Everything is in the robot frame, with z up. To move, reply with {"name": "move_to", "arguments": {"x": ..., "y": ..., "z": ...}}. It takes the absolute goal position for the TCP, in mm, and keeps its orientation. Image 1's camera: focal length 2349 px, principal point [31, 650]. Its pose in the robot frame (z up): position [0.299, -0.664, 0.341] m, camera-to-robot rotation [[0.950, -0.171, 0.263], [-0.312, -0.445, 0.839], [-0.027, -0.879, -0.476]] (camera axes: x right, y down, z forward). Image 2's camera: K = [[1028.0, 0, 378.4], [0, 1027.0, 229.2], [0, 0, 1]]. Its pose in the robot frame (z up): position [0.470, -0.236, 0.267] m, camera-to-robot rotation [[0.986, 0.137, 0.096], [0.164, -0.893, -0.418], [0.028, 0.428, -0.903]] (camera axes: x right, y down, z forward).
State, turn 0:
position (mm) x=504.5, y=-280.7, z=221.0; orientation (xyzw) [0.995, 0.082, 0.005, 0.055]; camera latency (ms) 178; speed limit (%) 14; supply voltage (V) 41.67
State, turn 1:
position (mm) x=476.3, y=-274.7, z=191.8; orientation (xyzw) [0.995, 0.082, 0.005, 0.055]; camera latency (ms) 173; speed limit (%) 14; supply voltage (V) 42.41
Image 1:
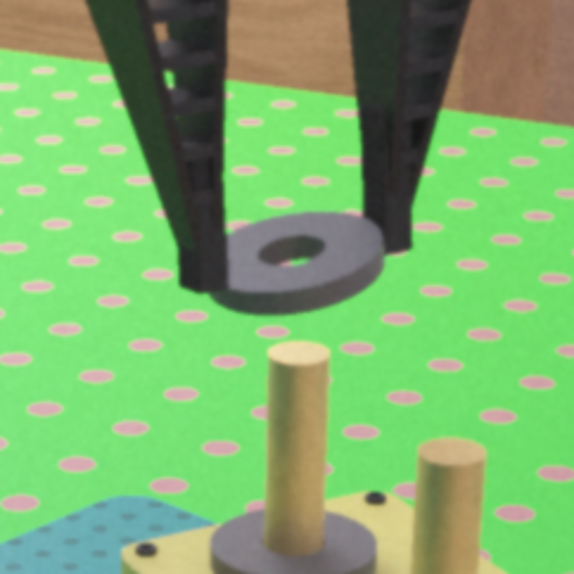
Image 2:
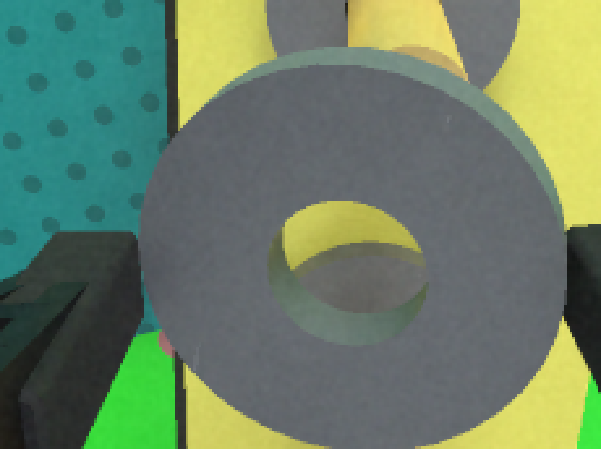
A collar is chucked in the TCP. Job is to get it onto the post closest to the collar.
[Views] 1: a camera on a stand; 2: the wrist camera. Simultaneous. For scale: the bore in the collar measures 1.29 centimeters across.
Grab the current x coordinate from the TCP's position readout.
476.3
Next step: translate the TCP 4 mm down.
{"name": "move_to", "arguments": {"x": 476.3, "y": -274.7, "z": 187.8}}
